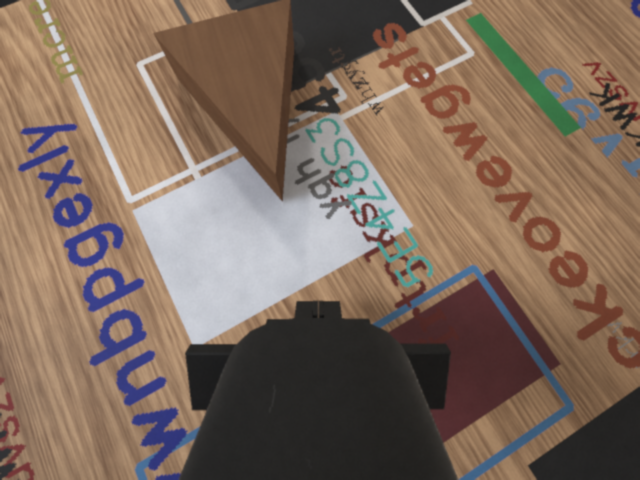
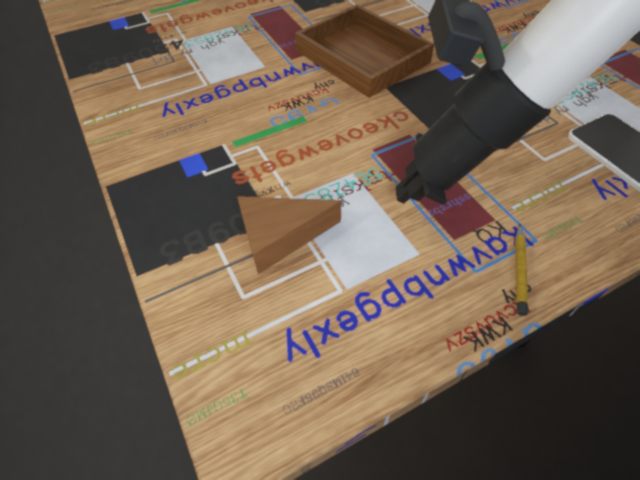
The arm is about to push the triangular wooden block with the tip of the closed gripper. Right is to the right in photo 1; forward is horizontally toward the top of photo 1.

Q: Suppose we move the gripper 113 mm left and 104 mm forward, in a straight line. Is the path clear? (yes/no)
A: yes

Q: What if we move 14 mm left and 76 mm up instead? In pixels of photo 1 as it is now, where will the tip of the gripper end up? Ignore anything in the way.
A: (266, 283)

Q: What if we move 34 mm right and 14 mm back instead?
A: (392, 340)
